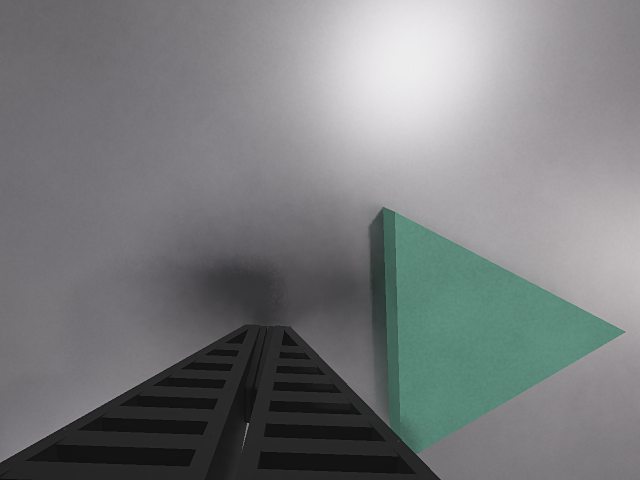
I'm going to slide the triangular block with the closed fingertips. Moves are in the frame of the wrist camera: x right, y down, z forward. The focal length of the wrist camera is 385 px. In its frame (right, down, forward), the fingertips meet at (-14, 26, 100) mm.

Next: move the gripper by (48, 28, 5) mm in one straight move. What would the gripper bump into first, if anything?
The triangular block
